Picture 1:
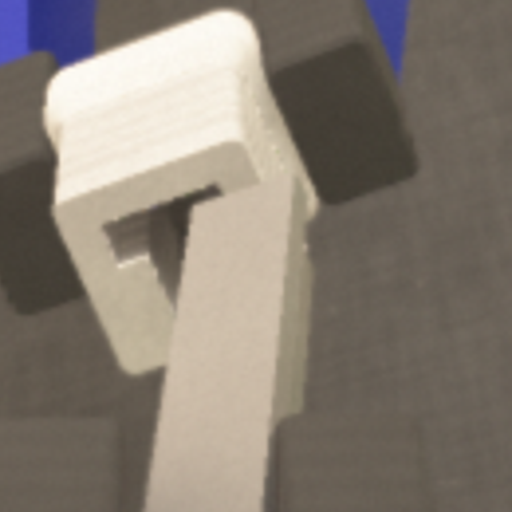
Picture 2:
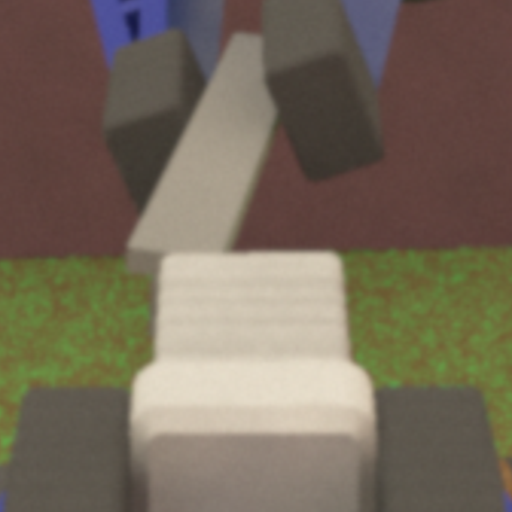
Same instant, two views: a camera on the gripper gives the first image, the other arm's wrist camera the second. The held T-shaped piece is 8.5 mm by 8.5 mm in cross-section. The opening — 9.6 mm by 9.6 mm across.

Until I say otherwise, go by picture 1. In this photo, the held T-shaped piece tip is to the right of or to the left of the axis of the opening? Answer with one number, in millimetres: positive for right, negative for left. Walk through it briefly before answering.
Tip at (267, 232), opening at (182, 258)
Gap along the axis ≈ 3.3 mm
Pushed straight in, it lands at (265, 212)
Its miss has a component of 85.3 px right
Scale that way ≈ 12.93 px/mm
Offset = 85.3 / 12.93 = 6.6 mm
Final answer: 6.6
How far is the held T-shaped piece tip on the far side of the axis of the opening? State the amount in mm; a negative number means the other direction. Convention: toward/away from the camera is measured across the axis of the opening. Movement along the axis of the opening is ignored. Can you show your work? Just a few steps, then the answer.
Picture 1: tip at (267, 232), opening at (182, 258)
Picture 2: tip at (170, 296), opening at (251, 330)
Let g be the gap along the axis, d the offset away from picture 1's camera, and s the offset to the right in picture 1
s ≈ 6.6 mm
In picture 1 it looks -1.9 mm out along the axis: 0.46 g + 0.89 d - 0.03 s = -1.9
In picture 2 it looks 3.0 mm out along the axis: 0.58 g - 0.77 d - 0.26 s = 3.0
Solving: g = 3.3 mm, d = -3.6 mm
Final answer: -3.6
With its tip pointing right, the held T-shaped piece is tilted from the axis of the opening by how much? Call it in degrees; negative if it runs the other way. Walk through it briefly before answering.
Tip at (267, 232)
20 mm back along its center line: (247, 410)
If it were straight, that would be at (280, 367)
The difference has a component of 34.2 px left
At about 14.73 px/mm, that's 34.2 / 14.73 = 2.3 mm
Its back end leans asin(2.3 / 20) = 7° that way, so its tip points right
Final answer: 7
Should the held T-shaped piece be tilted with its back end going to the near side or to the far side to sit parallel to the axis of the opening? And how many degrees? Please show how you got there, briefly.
If it were straight, the held T-shaped piece would be seen about 27° from end-on
It's seen about 37° from end-on
Its back end leans 37 - 27 = 10° to the far side, so its tip points to the near side
Final answer: Near side, 10 deg
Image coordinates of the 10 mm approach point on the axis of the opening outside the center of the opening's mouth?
(183, 322)
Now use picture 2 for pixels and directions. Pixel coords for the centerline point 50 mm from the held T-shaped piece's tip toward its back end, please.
(256, 95)
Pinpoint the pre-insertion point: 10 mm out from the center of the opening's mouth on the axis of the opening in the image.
(251, 265)
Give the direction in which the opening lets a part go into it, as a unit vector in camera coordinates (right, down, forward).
[-0.02, 0.33, -0.94]
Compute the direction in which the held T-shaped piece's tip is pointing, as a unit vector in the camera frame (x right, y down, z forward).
[-0.19, 0.21, -0.96]
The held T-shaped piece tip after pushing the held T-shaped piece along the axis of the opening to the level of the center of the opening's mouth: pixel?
(169, 318)
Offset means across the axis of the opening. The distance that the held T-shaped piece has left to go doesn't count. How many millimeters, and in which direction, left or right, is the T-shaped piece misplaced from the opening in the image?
7.5 mm, left
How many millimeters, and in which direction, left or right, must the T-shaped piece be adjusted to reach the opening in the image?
7.5 mm, right
